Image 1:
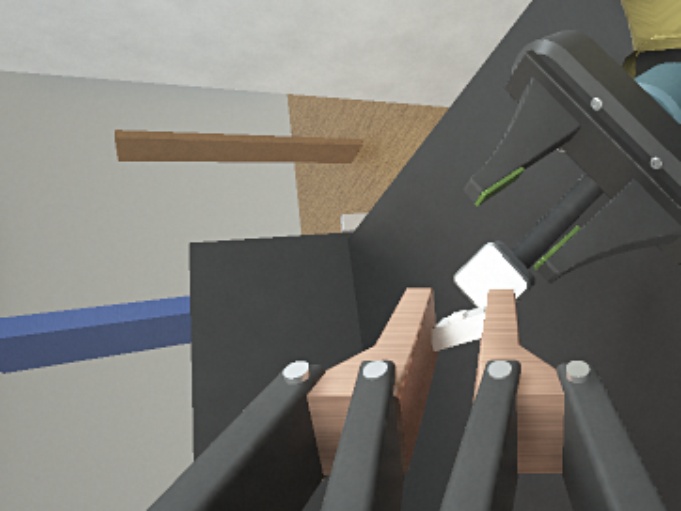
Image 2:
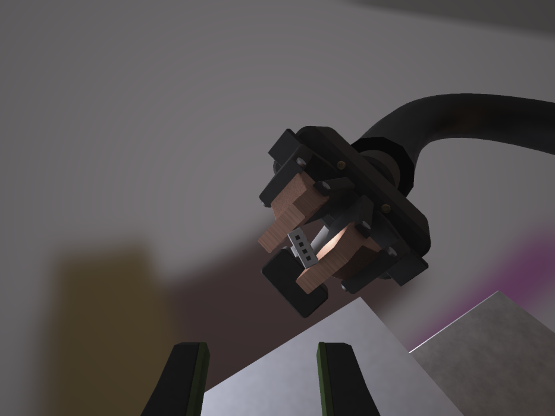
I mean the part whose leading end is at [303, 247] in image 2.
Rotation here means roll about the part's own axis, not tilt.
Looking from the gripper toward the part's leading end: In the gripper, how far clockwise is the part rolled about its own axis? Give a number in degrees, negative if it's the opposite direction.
-16
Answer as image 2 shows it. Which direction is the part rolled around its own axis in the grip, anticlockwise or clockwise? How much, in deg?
clockwise, 16°
